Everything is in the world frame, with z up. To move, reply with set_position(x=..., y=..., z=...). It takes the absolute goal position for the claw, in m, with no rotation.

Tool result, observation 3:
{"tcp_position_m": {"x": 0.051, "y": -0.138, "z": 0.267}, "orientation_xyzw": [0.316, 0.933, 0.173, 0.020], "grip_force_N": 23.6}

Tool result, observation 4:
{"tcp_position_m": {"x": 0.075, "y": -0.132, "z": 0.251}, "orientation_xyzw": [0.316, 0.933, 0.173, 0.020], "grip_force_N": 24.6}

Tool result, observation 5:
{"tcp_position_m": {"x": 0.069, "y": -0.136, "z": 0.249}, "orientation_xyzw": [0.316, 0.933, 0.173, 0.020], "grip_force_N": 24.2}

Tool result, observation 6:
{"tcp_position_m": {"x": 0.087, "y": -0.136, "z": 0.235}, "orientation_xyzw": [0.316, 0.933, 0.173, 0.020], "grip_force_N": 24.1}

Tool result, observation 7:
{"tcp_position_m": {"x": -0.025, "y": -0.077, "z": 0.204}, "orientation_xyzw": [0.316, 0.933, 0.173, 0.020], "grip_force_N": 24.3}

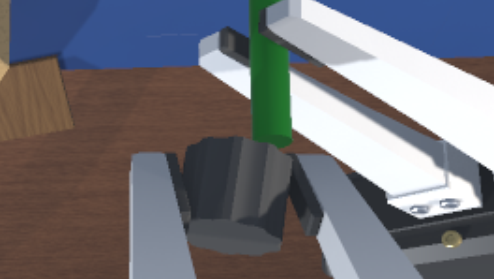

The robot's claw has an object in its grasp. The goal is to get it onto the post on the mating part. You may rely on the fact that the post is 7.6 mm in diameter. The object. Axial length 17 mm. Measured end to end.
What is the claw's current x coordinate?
-0.025
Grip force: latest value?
24.3 N
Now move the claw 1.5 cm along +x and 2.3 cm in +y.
set_position(x=-0.010, y=-0.054, z=0.204)
